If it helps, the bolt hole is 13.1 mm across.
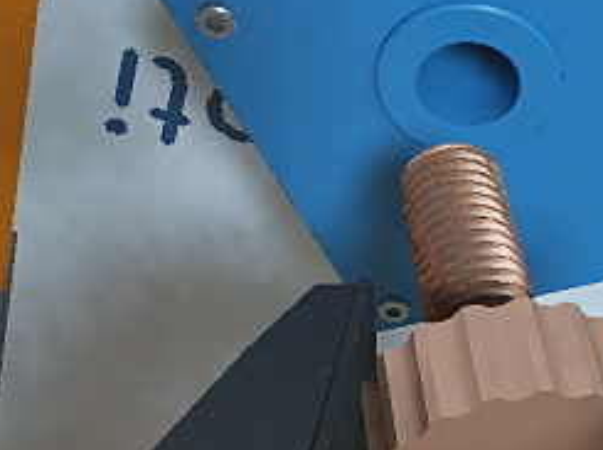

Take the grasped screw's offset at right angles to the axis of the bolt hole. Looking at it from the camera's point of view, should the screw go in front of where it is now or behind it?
front
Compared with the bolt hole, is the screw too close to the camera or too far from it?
Too far
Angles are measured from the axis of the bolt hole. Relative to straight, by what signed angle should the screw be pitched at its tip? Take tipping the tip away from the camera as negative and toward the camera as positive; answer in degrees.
+1.6°
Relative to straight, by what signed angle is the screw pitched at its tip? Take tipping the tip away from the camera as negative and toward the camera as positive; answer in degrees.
-1.6°
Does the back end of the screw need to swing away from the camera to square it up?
Yes
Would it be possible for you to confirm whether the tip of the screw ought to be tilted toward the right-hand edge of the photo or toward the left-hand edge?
It ought to be tilted toward the right-hand edge.
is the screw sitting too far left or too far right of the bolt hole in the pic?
too far left
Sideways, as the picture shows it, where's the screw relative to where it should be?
Too far left
